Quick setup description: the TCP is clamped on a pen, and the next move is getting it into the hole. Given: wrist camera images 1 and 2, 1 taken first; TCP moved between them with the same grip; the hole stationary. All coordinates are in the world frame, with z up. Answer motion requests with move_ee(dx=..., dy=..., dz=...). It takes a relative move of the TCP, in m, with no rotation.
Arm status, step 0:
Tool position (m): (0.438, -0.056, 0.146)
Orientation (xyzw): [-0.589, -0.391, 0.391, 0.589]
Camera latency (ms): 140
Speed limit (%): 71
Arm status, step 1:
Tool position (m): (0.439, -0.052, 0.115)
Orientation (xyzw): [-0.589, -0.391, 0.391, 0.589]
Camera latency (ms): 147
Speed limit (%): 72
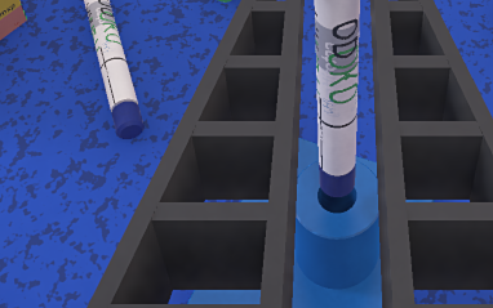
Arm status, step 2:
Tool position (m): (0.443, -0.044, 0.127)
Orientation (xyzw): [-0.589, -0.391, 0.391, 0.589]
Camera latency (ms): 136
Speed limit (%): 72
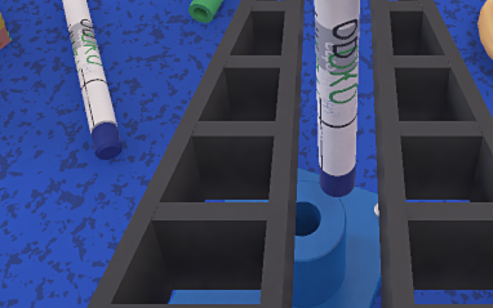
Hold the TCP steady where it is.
move_ee(dx=0.000, dy=0.000, dz=0.000)

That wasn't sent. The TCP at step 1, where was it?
(0.439, -0.052, 0.115)
